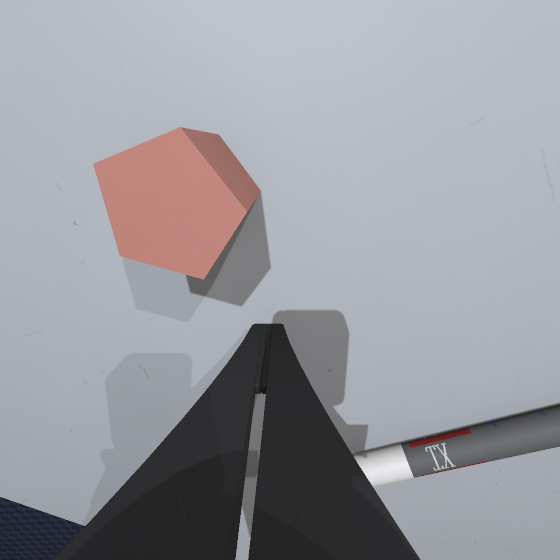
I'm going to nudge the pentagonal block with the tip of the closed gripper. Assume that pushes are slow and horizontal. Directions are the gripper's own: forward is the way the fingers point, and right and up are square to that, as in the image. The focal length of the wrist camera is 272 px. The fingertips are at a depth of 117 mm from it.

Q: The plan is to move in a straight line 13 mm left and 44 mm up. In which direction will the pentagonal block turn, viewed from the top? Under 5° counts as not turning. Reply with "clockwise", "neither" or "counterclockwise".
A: neither

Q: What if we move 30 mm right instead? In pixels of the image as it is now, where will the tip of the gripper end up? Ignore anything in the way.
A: (337, 326)
